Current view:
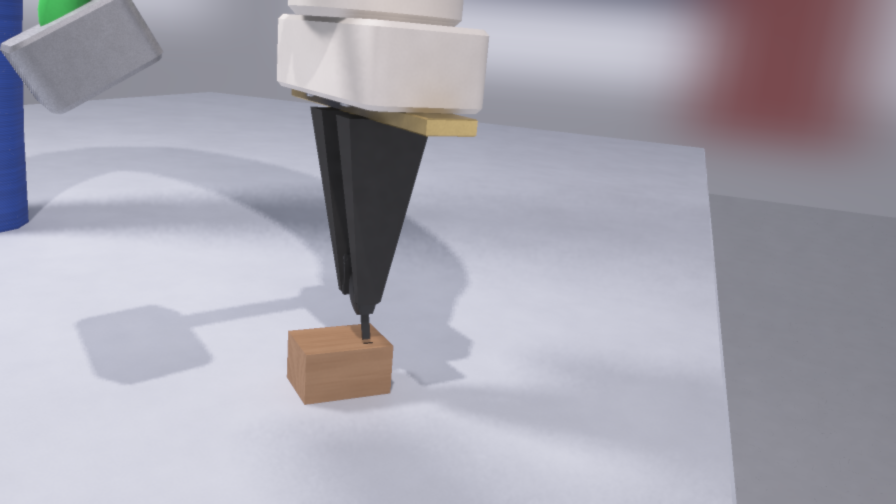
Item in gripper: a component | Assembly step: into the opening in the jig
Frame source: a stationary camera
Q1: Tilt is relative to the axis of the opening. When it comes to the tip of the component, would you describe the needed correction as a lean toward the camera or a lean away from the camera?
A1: Away
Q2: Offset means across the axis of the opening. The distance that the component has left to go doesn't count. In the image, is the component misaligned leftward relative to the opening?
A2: Yes
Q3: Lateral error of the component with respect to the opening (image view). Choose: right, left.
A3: Left
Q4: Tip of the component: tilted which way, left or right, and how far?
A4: 7° to the right
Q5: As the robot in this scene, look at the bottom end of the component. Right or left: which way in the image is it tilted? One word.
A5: right
